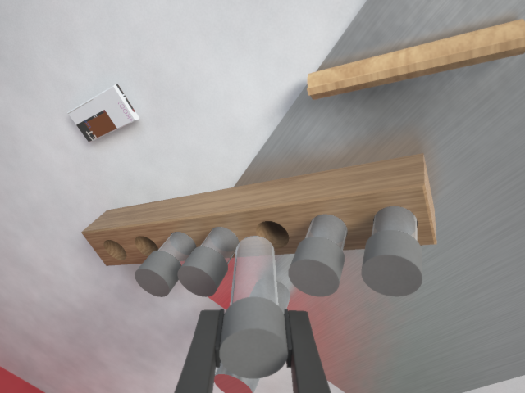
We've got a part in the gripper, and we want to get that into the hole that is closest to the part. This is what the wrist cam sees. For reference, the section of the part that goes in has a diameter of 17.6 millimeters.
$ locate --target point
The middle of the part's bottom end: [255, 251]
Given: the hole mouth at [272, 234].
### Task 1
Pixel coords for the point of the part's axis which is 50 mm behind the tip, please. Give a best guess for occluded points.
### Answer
[253, 334]
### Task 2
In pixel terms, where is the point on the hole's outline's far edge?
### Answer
[266, 245]
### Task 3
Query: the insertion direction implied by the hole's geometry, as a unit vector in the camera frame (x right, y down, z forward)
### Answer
[0.33, -0.55, 0.77]
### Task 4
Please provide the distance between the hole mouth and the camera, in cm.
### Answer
18.5 cm
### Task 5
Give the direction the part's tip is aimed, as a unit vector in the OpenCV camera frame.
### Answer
[-0.01, -0.41, 0.91]
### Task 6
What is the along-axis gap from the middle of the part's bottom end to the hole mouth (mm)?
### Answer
22 mm
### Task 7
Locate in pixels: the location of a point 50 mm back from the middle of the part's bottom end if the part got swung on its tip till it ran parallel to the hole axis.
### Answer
[204, 346]
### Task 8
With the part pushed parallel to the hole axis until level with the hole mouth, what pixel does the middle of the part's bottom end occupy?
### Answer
[270, 222]
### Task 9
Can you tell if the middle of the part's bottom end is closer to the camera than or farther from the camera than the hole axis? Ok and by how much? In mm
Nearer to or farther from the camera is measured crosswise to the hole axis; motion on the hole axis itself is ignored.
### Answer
closer, 8 mm
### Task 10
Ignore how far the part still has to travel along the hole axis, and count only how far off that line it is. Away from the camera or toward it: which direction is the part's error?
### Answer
Toward the camera.
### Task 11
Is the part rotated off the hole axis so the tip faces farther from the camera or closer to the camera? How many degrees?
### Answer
farther, 18°
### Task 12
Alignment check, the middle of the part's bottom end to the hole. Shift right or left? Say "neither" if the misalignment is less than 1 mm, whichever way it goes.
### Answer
right
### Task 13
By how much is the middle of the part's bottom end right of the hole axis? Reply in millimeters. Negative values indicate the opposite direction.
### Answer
-4
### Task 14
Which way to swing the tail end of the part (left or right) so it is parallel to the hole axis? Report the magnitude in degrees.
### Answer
left, 15°
